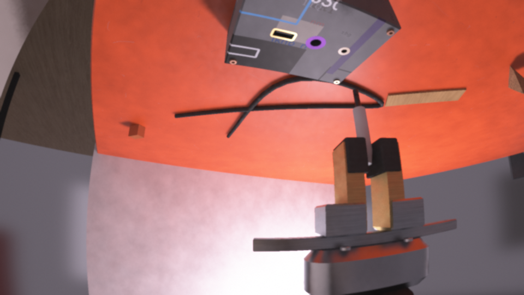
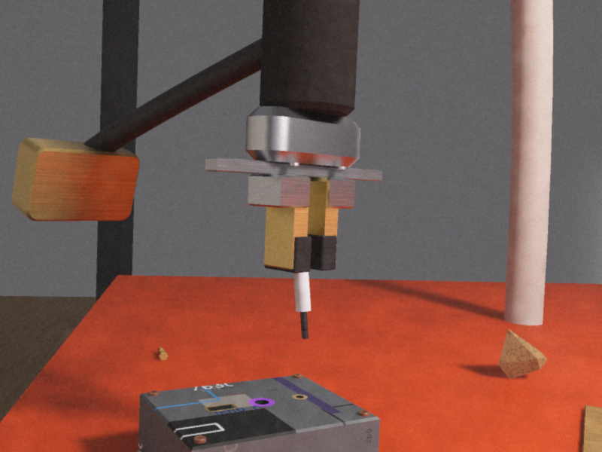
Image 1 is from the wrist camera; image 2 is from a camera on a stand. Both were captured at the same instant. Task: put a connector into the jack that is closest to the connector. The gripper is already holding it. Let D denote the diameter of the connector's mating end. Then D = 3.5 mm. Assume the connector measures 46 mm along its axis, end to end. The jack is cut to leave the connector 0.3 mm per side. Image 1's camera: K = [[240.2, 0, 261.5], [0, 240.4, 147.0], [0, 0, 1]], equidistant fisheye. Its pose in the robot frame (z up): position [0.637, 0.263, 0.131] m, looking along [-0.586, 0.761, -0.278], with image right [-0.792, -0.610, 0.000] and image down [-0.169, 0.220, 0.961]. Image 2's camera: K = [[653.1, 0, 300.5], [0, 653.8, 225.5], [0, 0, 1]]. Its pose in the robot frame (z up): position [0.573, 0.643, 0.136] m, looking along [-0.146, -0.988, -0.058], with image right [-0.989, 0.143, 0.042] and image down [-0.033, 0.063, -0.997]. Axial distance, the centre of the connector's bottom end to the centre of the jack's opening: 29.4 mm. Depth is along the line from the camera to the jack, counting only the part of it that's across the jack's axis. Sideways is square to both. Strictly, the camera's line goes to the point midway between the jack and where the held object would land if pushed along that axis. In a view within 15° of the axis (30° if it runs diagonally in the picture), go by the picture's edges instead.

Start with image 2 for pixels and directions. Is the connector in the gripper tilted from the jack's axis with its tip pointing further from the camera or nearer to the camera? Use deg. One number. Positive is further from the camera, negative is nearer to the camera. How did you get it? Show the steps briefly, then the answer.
If it were straight, the connector would be seen about 77° from end-on
It's seen about 80° from end-on
Its rear end leans 80 - 77 = 3° further from the camera, so its tip points nearer to the camera
Answer: -3
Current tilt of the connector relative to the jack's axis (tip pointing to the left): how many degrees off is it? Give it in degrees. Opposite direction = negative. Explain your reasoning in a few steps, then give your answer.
Tip at [305, 338]
30 mm back along its center line: [301, 278]
If it were straight, that would be at [307, 279]
The difference has a component of 6.5 px to the left
At about 2.0 px/mm, that's 6.5 / 2.0 = 3.2 mm
Its rear end leans asin(3.2 / 30) = 6° that way, so its tip points to the right
Answer: -6
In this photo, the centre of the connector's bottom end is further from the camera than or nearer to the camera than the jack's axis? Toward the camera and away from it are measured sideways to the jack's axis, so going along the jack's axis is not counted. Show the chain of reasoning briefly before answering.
Image 2: tip at [305, 338], jack at [299, 396]
Image 1: tip at [355, 89], jack at [344, 51]
Let g be the gap along the axis, d the offset away from image 2's camera, and s the offset to the right in image 2
s ≈ 1.5 mm
In image 2 it looks 28.4 mm out along the axis: 0.95 g + 0.31 d = 28.4
In image 1 it looks 2.0 mm across the axis (right is positive): 0.95 d + 0.33 s = 2.0
Solving: g = 29.4 mm, d = 1.6 mm
Answer: Further
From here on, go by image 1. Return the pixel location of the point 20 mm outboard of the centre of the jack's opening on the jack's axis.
[349, 76]
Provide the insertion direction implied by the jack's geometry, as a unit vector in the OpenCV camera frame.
[0.00, -0.96, 0.28]
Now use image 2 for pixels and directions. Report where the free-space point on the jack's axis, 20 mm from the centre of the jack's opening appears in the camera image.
[301, 357]
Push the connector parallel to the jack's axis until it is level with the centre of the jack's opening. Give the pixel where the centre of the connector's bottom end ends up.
[302, 396]
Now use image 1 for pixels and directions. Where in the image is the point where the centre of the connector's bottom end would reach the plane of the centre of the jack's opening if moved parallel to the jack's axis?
[347, 51]
